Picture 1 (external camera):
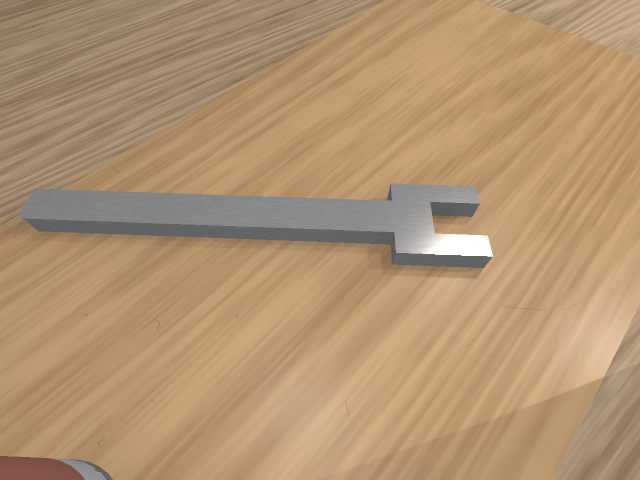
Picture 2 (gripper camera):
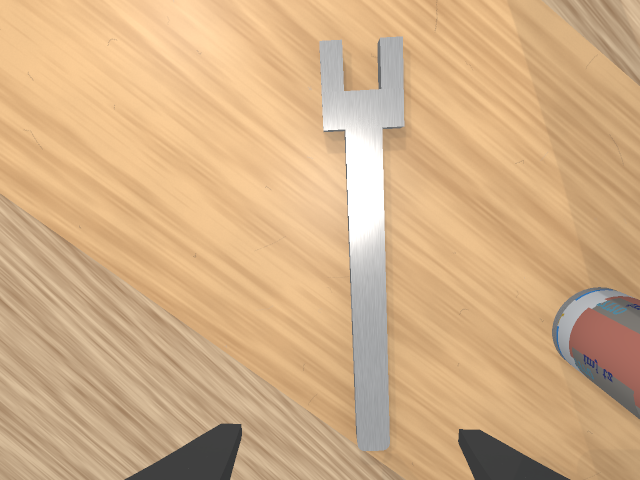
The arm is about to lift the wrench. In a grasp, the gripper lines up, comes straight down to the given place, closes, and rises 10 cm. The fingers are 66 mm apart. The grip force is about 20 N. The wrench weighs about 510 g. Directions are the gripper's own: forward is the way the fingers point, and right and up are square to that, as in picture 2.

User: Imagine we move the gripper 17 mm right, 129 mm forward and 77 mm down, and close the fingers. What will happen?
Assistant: It swings in the fingers, since they grip too far from its center of mass.

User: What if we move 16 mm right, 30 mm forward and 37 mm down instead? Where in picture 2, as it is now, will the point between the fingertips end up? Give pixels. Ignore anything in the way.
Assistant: (382, 474)

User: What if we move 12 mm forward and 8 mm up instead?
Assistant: (348, 389)

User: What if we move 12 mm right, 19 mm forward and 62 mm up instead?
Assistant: (388, 223)

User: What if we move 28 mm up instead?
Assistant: (353, 344)
